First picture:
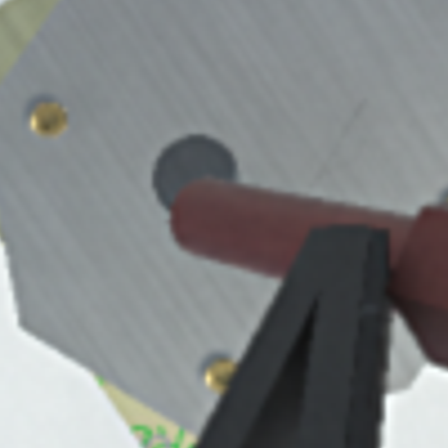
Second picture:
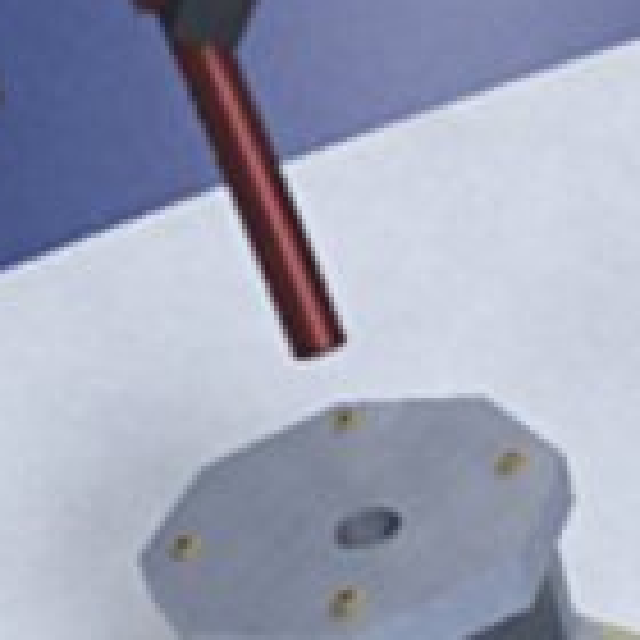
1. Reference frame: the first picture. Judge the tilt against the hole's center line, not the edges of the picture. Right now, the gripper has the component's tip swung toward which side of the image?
Left

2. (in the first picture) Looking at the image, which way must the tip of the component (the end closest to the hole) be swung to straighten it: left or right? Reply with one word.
right

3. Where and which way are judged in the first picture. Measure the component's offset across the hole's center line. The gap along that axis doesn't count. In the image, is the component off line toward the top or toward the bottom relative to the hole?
Toward the bottom
